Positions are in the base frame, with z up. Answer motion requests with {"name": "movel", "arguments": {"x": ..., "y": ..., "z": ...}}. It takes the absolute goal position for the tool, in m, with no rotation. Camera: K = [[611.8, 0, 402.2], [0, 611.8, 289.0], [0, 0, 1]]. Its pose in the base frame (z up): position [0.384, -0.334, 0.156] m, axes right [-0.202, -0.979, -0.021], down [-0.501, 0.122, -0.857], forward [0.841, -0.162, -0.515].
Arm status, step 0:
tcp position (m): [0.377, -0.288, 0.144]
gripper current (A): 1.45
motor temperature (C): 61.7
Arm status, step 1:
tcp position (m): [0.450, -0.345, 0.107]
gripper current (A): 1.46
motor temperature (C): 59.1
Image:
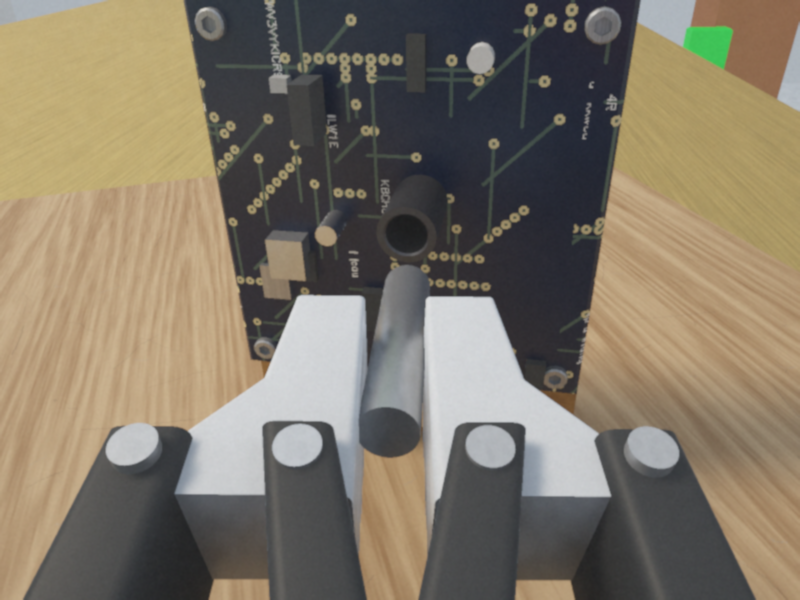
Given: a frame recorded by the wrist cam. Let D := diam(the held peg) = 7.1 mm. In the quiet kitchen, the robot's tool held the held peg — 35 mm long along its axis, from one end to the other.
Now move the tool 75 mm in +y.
{"name": "movel", "arguments": {"x": 0.450, "y": -0.270, "z": 0.107}}
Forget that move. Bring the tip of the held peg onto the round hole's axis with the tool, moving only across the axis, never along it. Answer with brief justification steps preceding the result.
Now at [0.450, -0.345, 0.107]
Move by [0.001, 0.003, 0.002]
x: 0.450 + 0.001 = 0.451
y: -0.345 + 0.003 = -0.342
z: 0.107 + 0.002 = 0.109
Answer: {"name": "movel", "arguments": {"x": 0.451, "y": -0.342, "z": 0.109}}
